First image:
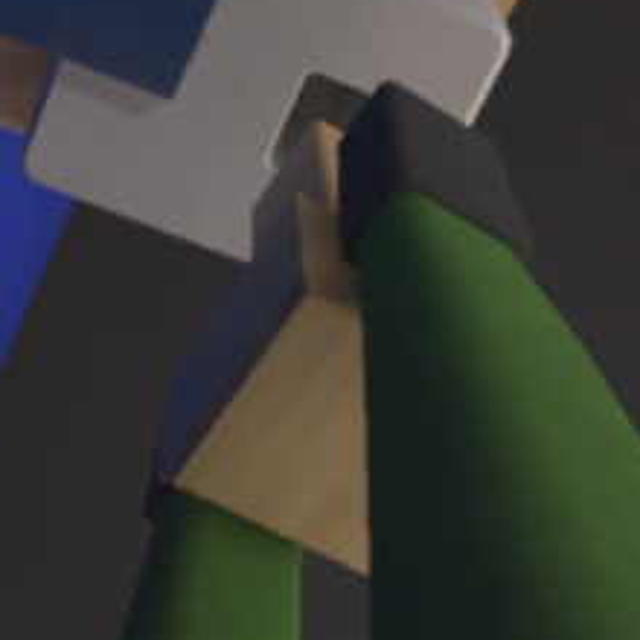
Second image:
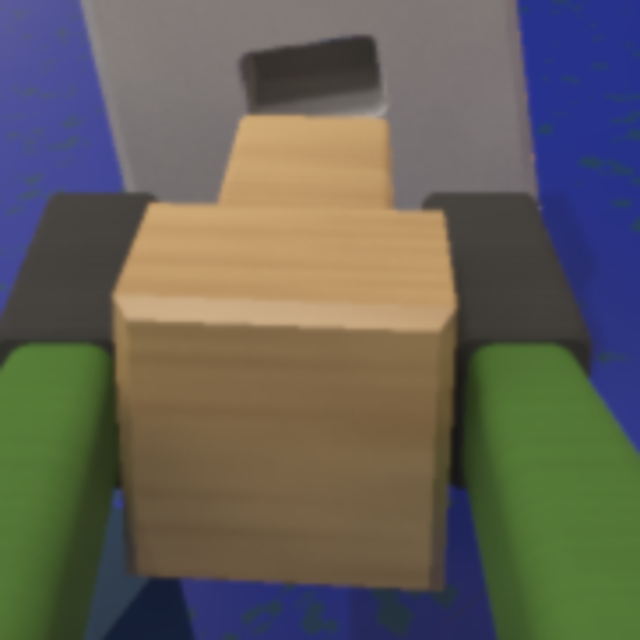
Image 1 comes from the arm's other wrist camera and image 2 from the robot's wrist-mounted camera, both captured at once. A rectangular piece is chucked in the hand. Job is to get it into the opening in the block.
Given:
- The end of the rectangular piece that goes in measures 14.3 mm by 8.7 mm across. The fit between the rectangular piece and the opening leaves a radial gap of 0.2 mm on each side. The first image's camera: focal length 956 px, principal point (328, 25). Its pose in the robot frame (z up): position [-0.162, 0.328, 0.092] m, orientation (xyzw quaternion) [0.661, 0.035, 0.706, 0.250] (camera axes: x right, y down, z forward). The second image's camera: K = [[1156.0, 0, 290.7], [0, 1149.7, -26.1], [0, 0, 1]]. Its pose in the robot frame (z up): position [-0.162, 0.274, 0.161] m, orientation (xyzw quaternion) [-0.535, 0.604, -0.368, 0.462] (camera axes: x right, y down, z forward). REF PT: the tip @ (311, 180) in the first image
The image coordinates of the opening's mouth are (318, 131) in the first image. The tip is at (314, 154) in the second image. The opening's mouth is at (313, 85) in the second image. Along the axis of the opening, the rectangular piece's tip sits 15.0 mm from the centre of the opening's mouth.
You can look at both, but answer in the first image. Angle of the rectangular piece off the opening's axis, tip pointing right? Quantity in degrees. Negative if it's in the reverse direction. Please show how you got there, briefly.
Tip at (311, 180)
30 mm back along its center line: (331, 329)
If it were straight, that would be at (306, 339)
The difference has a component of 24.5 px right
At about 11.49 px/mm, that's 24.5 / 11.49 = 2.1 mm
Its rear end leans asin(2.1 / 30) = 4° that way, so its tip points left
Answer: -4
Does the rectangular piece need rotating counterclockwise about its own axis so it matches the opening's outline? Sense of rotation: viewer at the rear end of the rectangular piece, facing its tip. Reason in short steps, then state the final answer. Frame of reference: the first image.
Across its tip, its midline runs from (287, 166) to (335, 193)
Matched to the opening, that would run from (285, 170) to (337, 189)
So it's rolled about 10° clockwise
Answer: Yes
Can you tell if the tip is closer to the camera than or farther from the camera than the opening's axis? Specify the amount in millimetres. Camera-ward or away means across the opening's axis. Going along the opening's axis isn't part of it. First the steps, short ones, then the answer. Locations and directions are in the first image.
The first image: tip at (311, 180), opening at (318, 131)
The second image: tip at (314, 154), opening at (313, 85)
Let g be the gap along the axis, d the offset away from the first image's camera, and s the offset to the right in the first image
s ≈ -0.6 mm
In the first image it looks 5.7 mm out along the axis: 0.41 g + 0.91 d + 0.01 s = 5.7
In the second image it looks 6.7 mm out along the axis: 0.4 g - 0.44 d - 0.81 s = 6.7
Solving: g = 15.0 mm, d = -0.5 mm
Answer: 0.5 mm closer
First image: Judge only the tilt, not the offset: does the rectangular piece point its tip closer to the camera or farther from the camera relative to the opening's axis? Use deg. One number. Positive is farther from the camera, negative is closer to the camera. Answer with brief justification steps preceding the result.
Tip at (311, 180)
30 mm back along its center line: (331, 329)
If it were straight, that would be at (306, 339)
The difference has a component of 9.4 px closer to the camera
At about 9.81 px/mm, that's 9.4 / 9.81 = 1.0 mm
Its rear end leans asin(1.0 / 30) = 2° that way, so its tip points farther from the camera
Answer: 2
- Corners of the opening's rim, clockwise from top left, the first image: (308, 70), (373, 96), (327, 190), (264, 165)
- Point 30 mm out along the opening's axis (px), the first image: (315, 252)
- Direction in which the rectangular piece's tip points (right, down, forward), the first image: [-0.07, -0.28, 0.96]
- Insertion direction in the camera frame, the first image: [0.00, -0.31, 0.95]
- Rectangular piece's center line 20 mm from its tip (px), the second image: (303, 257)
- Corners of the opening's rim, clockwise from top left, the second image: (238, 57), (374, 35), (386, 112), (253, 133)
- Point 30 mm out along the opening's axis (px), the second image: (319, 226)
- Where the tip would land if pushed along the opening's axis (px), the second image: (312, 91)
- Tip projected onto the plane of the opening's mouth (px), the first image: (313, 127)
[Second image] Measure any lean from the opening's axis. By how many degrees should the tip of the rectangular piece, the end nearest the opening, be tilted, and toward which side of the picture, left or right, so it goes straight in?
4° to the left
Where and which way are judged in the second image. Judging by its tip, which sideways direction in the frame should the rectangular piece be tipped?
Left
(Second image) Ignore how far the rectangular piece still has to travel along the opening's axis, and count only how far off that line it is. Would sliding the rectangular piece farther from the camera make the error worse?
Yes
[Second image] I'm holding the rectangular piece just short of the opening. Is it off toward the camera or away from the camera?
It's off away from the camera.
